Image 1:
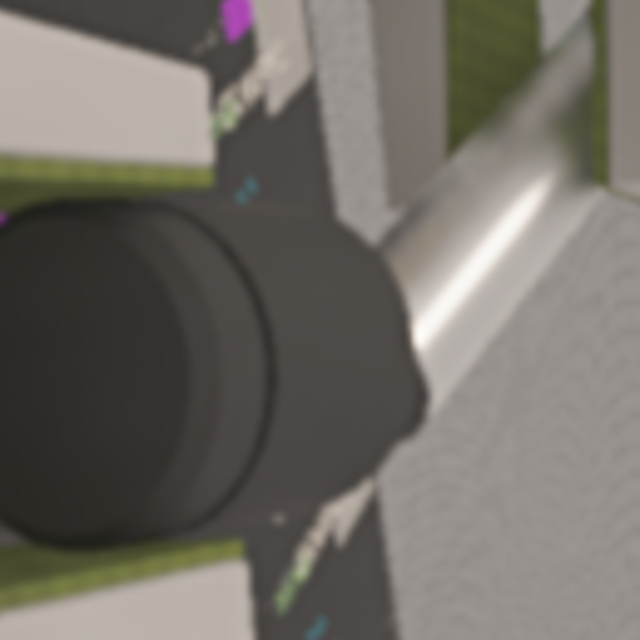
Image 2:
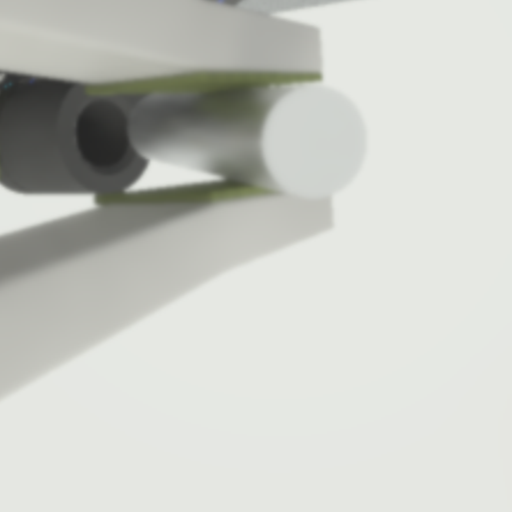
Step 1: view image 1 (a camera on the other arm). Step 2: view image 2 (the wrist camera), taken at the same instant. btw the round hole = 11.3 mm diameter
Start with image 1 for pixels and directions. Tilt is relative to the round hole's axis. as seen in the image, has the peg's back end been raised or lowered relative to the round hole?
it's been raised.
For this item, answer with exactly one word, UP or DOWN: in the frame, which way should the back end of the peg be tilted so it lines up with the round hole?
DOWN
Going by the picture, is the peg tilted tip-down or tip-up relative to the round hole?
tip-down
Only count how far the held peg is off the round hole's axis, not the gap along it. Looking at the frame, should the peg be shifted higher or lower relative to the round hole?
Higher
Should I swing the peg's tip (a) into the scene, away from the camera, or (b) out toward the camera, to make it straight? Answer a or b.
b
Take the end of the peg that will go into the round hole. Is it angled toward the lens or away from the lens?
Away from the lens
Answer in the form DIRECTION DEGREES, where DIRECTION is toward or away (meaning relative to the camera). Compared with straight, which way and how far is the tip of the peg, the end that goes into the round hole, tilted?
away 3
